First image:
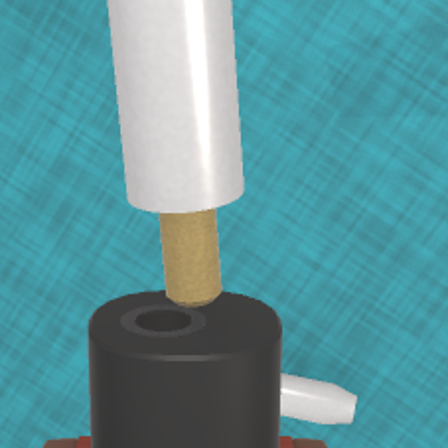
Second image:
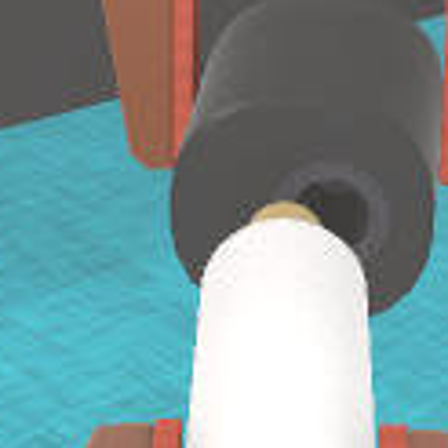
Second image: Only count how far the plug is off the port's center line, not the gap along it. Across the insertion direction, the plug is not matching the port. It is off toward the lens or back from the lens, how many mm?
Back from the lens, 1.1 mm.
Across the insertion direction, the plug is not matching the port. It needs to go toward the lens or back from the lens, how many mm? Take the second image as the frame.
Toward the lens, 1.1 mm.
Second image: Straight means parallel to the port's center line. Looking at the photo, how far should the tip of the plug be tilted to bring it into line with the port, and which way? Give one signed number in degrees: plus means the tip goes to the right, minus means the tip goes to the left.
4°
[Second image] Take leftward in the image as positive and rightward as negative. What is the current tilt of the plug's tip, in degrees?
4°
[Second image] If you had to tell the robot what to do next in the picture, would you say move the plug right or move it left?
I'd say move it right.
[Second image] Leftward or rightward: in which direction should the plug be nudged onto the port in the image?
Rightward
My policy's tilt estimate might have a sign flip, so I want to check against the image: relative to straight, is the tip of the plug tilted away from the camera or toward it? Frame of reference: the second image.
The tip is tilted away from the camera.
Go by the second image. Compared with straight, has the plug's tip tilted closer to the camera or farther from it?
Farther from the camera.
